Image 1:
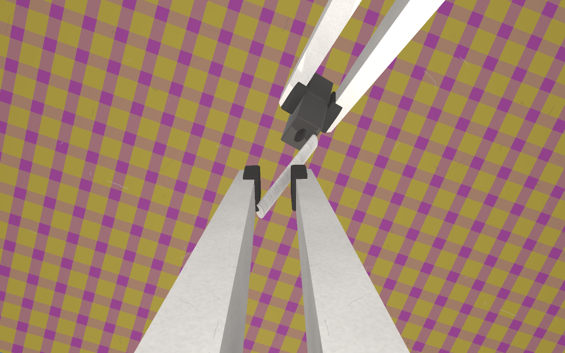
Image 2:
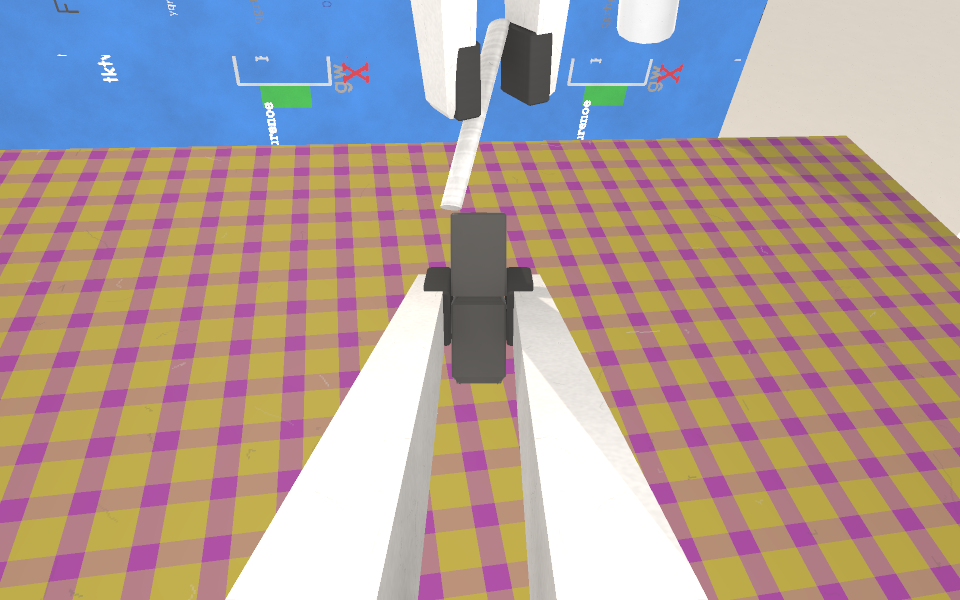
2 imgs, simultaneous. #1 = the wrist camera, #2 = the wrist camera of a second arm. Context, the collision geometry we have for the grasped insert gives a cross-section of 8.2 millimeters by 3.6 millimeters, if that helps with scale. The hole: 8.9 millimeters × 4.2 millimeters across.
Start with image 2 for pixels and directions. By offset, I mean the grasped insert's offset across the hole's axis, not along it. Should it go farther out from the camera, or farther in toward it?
Farther out from the camera, 1.4 mm.
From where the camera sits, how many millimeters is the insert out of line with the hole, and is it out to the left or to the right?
6.2 mm, to the left
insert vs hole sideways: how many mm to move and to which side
6.2 mm, right
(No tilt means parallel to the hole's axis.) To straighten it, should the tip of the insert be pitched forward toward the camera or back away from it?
The tip should be pitched back away from the camera.
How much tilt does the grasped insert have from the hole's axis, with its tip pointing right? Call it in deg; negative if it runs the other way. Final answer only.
-15
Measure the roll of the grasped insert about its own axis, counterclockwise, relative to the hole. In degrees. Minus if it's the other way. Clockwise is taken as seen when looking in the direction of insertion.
27
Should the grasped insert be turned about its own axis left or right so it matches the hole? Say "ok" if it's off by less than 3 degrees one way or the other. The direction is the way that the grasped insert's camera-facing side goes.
left
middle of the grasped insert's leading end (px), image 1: [314, 141]
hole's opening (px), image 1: [300, 135]
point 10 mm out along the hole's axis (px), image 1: [295, 150]
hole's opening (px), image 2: [478, 212]
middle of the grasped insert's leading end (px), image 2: [450, 207]
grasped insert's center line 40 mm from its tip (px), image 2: [496, 35]
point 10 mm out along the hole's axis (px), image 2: [478, 166]
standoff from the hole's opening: 1.1 mm
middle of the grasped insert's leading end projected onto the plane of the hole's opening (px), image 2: [450, 212]
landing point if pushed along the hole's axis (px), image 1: [314, 140]
